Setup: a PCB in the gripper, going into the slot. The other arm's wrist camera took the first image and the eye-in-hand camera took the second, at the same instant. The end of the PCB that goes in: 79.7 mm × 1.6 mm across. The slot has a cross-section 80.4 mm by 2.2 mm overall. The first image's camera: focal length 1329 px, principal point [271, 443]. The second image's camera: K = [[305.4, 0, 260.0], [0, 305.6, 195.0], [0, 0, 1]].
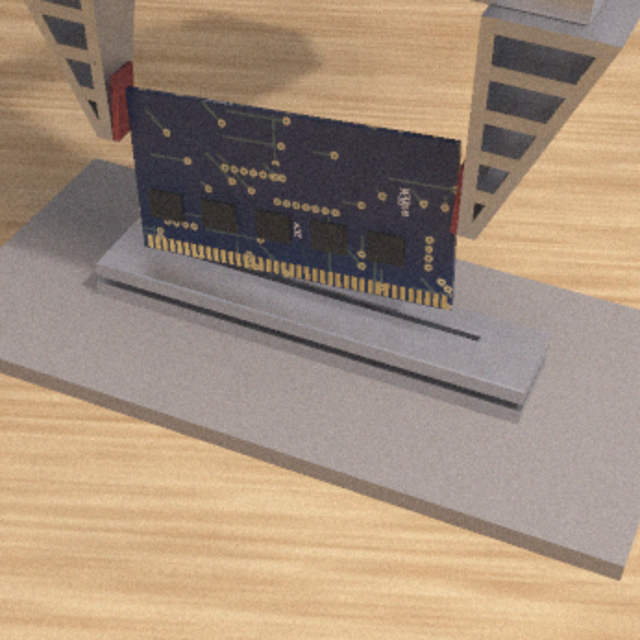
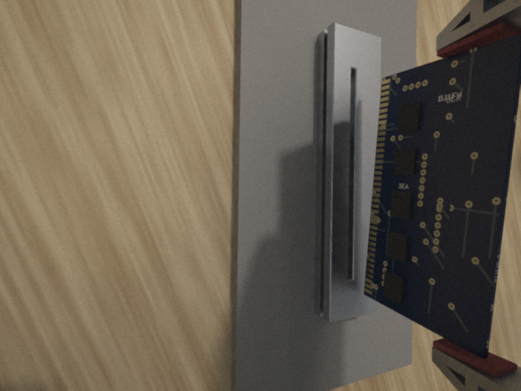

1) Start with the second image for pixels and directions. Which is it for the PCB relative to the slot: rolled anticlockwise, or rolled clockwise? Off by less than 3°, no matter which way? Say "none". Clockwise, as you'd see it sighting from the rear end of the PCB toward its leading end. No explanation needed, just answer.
none

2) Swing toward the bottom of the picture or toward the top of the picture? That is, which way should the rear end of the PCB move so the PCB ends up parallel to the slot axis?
up

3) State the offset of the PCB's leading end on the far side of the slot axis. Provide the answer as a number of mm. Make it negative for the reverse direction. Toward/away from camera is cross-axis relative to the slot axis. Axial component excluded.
4.6

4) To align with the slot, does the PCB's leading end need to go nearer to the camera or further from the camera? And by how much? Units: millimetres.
nearer, 4.6 mm
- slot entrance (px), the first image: [321, 291]
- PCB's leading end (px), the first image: [292, 276]
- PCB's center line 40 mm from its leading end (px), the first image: [286, 123]
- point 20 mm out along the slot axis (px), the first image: [327, 222]
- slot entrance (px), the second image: [352, 173]
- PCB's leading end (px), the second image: [373, 189]
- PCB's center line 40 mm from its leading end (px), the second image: [493, 202]
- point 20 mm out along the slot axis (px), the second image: [395, 170]
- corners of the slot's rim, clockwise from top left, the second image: [351, 70], [356, 71], [353, 276], [348, 276]
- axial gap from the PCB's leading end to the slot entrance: 5.9 mm
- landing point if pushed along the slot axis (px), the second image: [362, 189]
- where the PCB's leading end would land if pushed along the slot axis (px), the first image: [291, 296]

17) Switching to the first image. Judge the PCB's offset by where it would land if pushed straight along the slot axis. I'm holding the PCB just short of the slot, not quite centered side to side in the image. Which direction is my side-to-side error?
Leftward.

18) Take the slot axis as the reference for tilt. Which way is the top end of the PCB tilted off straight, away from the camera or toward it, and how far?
Away from the camera, 2 degrees

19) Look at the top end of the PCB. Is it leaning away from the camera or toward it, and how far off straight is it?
Away from the camera, 2 degrees
